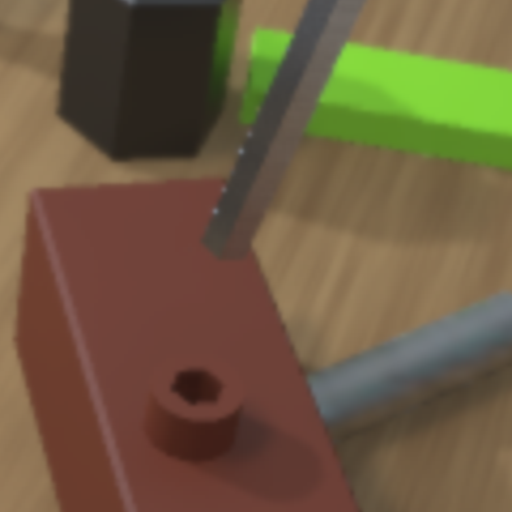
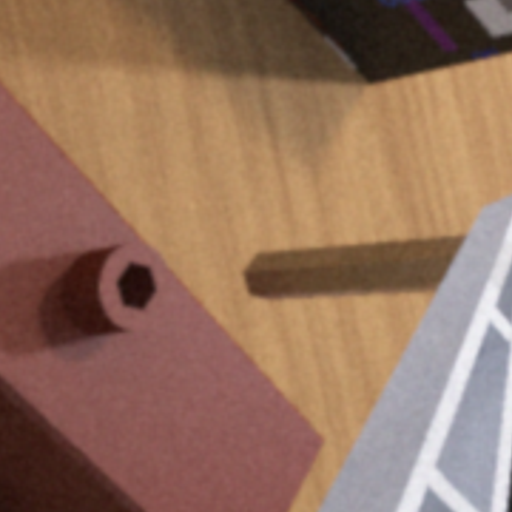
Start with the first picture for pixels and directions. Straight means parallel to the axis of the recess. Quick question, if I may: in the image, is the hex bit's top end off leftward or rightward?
It is off 10.6° rightward.

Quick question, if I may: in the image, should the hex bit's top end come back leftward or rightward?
It should come back 10.6° leftward.

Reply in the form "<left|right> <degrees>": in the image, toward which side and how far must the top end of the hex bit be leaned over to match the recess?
left 10.6

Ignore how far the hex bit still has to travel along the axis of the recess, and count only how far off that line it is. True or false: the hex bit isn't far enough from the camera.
False

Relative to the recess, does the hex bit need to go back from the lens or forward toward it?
Forward toward the lens, 1.5 mm.
